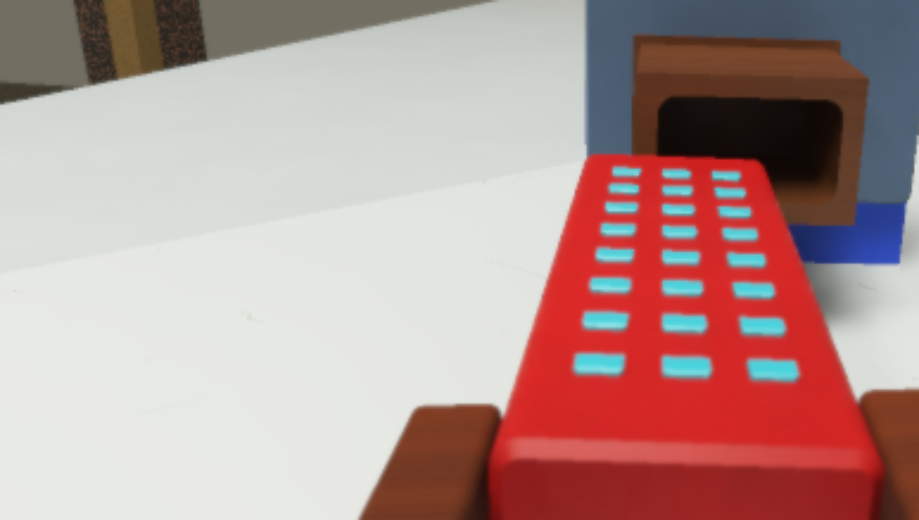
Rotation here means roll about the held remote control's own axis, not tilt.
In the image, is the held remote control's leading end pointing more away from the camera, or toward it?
away

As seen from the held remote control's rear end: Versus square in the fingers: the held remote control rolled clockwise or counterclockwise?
clockwise

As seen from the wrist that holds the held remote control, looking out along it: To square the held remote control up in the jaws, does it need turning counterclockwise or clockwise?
counterclockwise

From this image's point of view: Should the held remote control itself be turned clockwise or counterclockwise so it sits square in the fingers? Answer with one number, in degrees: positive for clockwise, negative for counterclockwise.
-4
